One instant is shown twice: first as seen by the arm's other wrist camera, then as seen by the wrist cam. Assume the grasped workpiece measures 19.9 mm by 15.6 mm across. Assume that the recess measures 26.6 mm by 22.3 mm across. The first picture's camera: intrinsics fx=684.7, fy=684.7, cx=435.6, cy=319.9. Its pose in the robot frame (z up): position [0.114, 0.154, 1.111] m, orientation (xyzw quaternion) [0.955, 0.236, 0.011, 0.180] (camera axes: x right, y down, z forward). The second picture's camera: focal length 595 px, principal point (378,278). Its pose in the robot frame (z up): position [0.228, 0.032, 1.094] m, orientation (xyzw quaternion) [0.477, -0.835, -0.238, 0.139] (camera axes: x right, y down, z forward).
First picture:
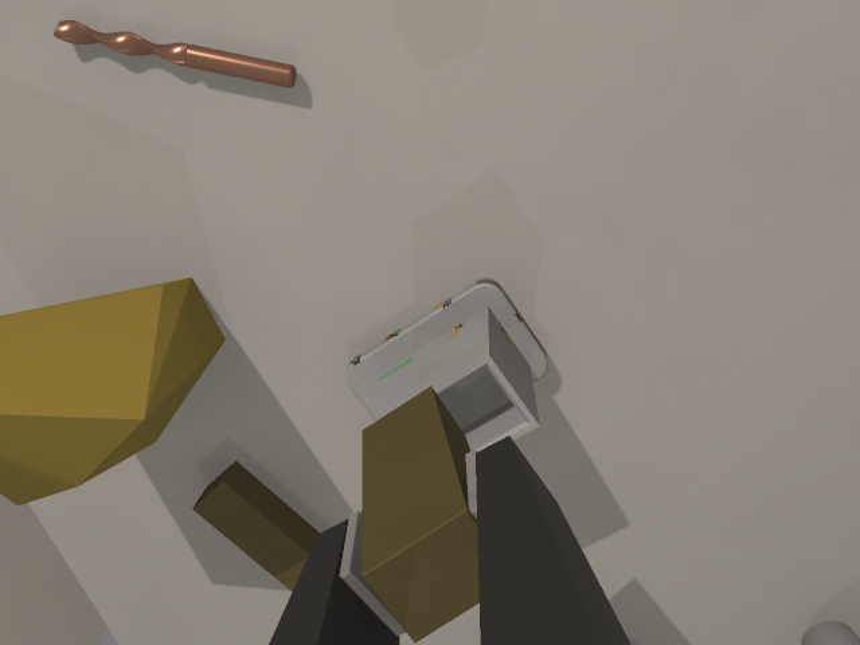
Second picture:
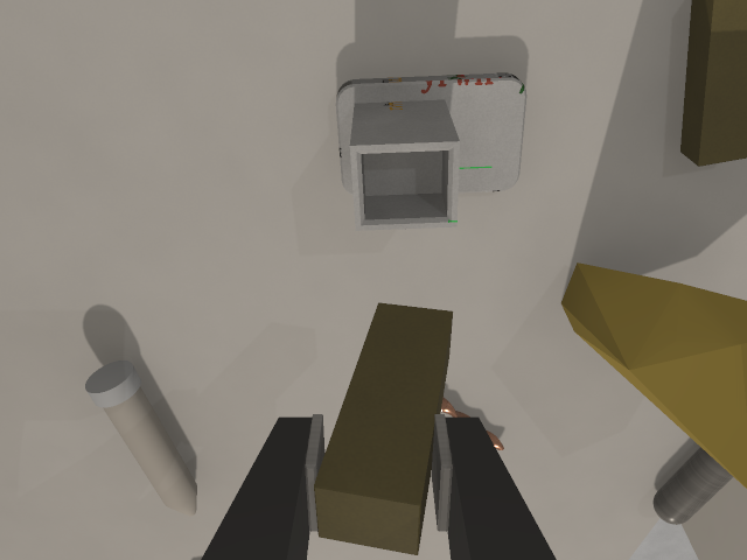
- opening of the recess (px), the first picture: (470,417)
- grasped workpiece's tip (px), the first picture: (414,432)
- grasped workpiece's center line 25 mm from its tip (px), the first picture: (422,478)
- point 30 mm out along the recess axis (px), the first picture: (468,470)
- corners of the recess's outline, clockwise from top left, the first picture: (414,411), (486,368), (525,423), (455,463)
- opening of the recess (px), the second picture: (405,188)
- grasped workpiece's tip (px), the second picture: (414,329)
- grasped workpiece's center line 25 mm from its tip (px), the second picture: (398,393)
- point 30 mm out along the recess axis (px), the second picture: (410,232)
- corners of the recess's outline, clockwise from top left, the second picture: (360,155), (449,151), (447,218), (364,221)
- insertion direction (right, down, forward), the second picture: [0.00, -0.53, 0.85]
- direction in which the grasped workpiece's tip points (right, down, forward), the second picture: [0.20, -0.53, 0.82]
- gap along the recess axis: 42.9 mm
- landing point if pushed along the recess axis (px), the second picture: (407,251)
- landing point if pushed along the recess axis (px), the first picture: (427,361)
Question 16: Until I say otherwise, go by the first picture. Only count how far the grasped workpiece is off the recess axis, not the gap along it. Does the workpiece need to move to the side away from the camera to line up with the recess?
Yes
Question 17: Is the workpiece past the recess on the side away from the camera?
No
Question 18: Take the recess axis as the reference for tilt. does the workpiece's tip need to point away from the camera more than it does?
no
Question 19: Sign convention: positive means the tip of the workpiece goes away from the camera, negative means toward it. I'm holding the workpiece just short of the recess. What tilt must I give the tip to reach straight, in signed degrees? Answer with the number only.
-8
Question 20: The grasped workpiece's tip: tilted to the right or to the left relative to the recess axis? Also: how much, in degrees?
left, 9 degrees
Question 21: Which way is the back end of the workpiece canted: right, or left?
It's canted right.
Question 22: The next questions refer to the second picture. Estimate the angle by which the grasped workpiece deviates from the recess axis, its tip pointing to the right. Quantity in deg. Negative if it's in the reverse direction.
12
